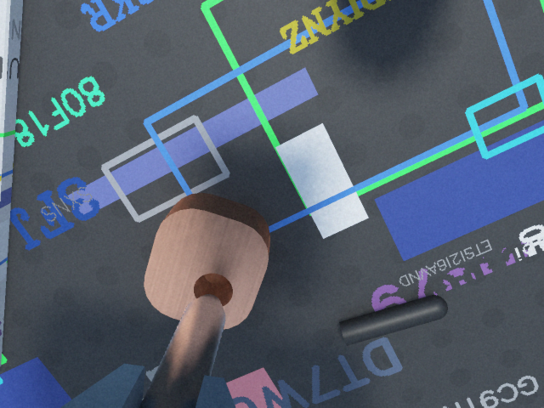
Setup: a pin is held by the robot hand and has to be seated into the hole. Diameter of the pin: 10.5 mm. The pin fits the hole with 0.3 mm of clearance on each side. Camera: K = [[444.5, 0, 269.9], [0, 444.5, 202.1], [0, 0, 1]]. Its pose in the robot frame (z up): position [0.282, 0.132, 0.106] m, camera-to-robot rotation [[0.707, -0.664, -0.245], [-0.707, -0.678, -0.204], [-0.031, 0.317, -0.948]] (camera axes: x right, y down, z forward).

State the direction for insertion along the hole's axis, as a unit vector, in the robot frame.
[0.00, 0.00, -1.00]
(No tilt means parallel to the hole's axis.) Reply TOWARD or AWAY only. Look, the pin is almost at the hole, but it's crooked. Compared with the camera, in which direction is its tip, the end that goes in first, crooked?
AWAY
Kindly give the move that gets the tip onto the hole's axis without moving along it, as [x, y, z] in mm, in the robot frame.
[0.1, 0.1, 0.0]
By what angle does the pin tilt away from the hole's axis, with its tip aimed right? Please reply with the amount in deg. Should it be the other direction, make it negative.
1.7
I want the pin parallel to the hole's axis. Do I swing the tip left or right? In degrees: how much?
1.7° left
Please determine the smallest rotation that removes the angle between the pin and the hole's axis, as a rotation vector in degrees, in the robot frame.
[3, -2, 0]
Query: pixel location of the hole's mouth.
(213, 290)
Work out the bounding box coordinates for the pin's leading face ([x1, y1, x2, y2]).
[197, 294, 221, 315]
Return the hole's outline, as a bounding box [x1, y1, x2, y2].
[193, 273, 232, 308]
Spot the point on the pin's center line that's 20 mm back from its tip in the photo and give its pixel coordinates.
(193, 348)
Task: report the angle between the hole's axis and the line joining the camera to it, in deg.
31.0
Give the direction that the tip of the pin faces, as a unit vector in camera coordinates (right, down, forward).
[0.04, -0.25, 0.97]
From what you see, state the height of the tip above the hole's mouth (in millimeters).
7.2
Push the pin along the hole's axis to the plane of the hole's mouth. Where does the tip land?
(213, 291)
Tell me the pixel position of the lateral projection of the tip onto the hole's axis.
(209, 304)
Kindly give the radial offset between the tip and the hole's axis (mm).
0.2
